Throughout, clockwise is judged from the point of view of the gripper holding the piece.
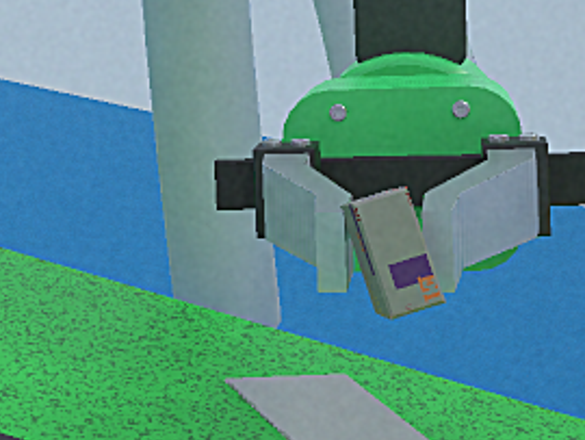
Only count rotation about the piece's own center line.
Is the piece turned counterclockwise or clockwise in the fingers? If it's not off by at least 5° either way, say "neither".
clockwise
